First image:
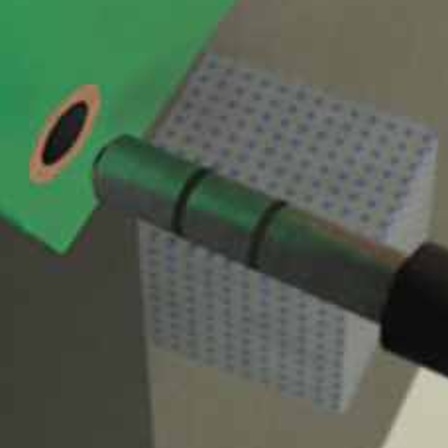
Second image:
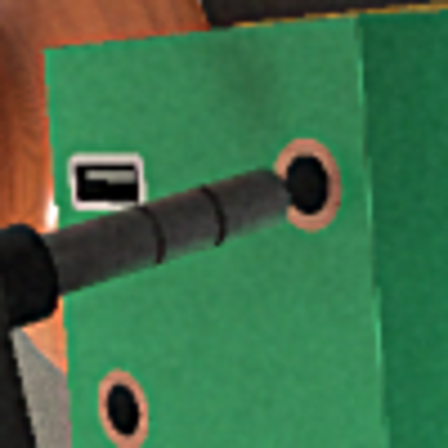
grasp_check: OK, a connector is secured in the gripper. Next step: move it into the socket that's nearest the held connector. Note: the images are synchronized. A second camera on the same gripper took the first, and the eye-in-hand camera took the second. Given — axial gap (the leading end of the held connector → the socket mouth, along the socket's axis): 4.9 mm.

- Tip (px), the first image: (106, 164)
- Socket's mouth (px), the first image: (64, 133)
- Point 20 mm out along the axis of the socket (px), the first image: (255, 249)
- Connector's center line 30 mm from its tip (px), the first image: (409, 296)
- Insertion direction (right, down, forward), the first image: [-0.85, -0.49, 0.20]
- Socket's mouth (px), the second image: (307, 184)
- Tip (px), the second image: (276, 194)
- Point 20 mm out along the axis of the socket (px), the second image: (162, 202)
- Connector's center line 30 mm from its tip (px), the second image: (32, 271)
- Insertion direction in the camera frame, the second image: [0.85, -0.08, 0.53]
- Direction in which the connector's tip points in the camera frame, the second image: [0.88, -0.23, 0.42]
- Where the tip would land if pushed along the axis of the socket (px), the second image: (310, 189)
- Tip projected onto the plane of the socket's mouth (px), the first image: (59, 136)
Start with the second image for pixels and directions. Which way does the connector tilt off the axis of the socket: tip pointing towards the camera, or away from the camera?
Towards
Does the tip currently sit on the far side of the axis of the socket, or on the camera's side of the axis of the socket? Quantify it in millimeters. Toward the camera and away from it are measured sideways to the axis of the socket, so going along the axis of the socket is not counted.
Camera's side, 0.4 mm
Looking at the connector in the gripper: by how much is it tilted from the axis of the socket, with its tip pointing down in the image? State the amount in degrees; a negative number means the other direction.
-8.2
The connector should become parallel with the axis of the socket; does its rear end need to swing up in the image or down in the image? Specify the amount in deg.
Up, 8.2°
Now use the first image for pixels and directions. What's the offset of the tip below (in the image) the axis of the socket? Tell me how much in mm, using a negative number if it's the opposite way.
+0.4
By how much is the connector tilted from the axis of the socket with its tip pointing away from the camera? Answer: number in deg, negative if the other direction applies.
+8.5
